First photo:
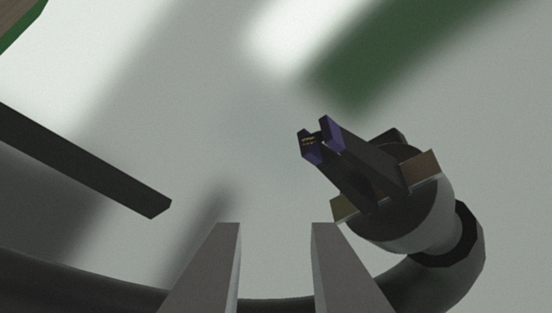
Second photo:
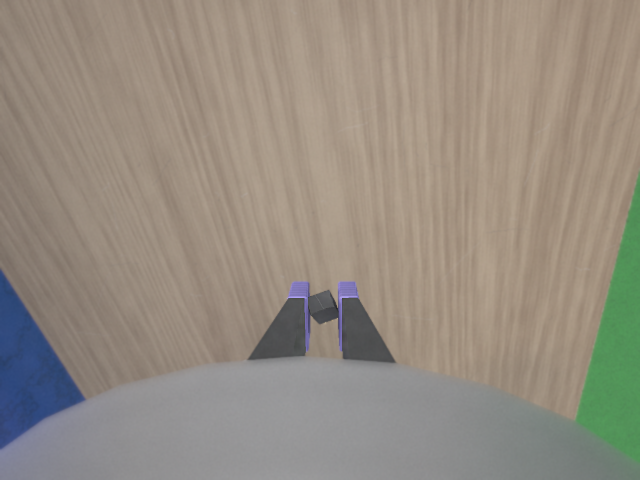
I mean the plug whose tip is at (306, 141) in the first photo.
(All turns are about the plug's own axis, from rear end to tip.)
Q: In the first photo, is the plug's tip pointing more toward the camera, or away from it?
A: toward
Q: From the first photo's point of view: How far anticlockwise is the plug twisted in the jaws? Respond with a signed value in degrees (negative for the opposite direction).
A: -17.6
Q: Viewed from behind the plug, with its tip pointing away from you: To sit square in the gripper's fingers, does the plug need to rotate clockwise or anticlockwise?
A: clockwise
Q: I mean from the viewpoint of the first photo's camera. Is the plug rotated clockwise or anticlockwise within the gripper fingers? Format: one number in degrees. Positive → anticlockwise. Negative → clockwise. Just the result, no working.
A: -17.6
